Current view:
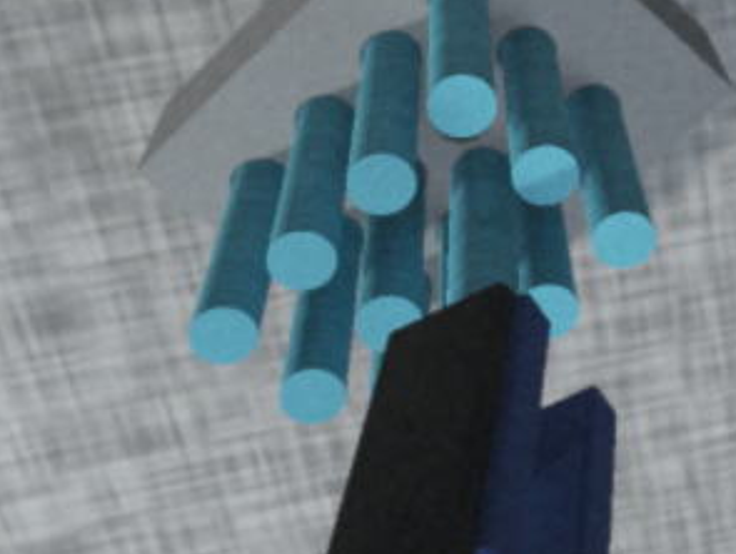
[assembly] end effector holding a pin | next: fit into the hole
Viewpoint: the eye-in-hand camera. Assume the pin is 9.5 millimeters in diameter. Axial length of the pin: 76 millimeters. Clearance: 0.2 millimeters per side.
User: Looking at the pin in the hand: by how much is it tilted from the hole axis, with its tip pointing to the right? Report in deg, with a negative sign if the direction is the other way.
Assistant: 1
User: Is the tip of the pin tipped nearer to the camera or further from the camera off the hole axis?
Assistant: Further
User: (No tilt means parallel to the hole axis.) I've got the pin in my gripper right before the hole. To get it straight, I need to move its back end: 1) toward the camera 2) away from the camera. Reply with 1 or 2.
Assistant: 2
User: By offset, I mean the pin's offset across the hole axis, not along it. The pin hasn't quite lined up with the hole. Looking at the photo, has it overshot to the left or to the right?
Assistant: It has overshot to the right.
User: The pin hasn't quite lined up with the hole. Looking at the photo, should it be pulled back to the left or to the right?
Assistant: It should be pulled back to the left.
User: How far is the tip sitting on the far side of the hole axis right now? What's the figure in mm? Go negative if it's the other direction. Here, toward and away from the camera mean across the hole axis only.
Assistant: -1.6
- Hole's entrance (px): [462, 116]
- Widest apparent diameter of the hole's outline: 58 px
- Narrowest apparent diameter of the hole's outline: 51 px
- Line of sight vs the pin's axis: 25°
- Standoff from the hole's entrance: 25.9 mm
